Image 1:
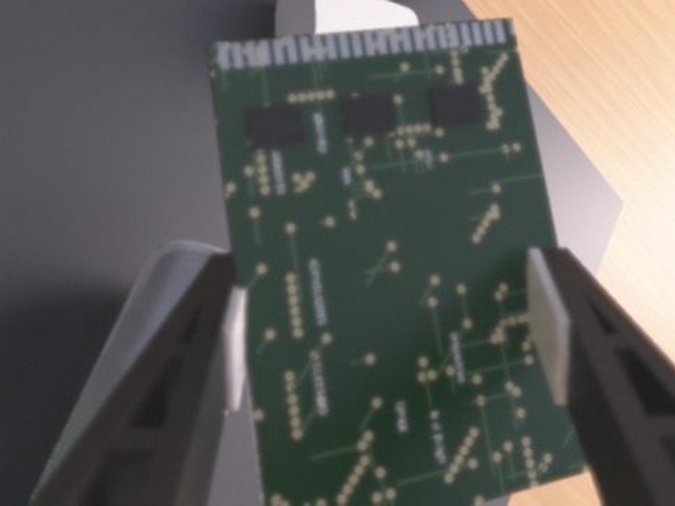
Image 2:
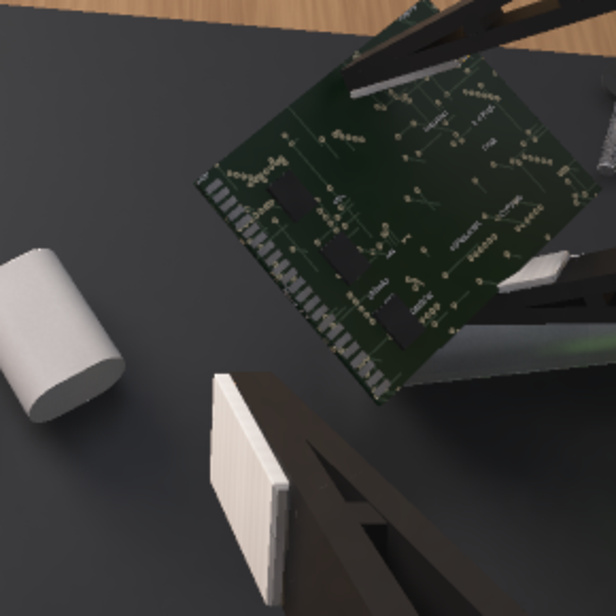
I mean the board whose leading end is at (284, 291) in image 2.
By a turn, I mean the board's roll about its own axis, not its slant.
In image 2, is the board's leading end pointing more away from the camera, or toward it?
toward

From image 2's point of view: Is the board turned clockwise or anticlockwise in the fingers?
anticlockwise

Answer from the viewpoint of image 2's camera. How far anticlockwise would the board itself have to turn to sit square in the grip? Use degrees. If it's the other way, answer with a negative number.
-17

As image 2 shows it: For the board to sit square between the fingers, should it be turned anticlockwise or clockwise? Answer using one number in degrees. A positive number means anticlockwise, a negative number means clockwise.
-17
